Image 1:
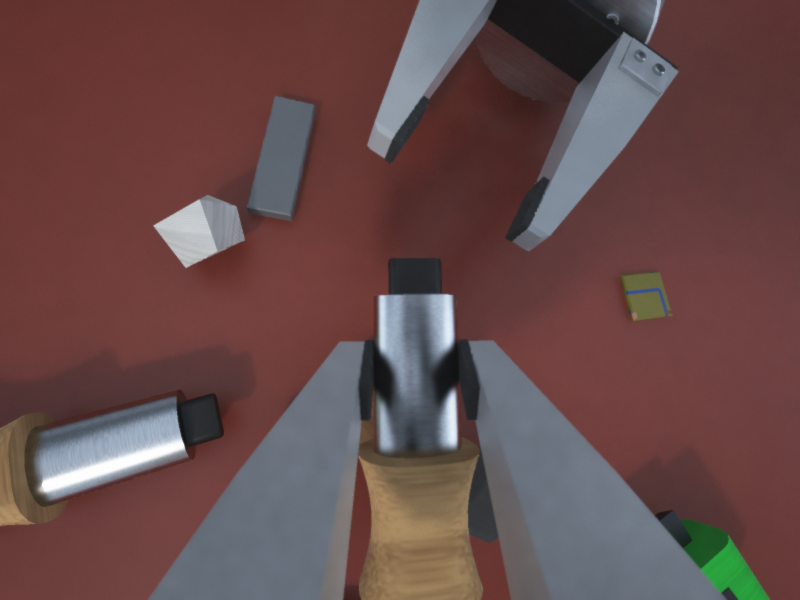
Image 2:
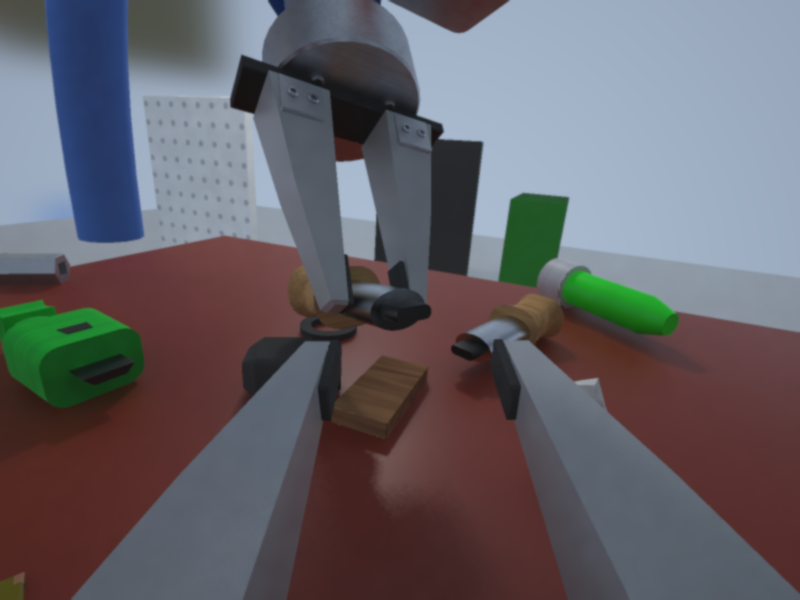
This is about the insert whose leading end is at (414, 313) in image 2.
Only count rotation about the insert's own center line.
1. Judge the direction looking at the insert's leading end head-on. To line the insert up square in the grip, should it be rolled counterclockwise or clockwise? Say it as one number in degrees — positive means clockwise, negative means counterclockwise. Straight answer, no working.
10
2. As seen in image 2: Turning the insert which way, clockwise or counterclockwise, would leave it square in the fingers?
clockwise
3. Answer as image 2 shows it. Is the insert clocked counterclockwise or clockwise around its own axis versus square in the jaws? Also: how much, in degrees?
counterclockwise, 10°
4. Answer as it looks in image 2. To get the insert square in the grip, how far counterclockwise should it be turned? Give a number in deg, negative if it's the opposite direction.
-10
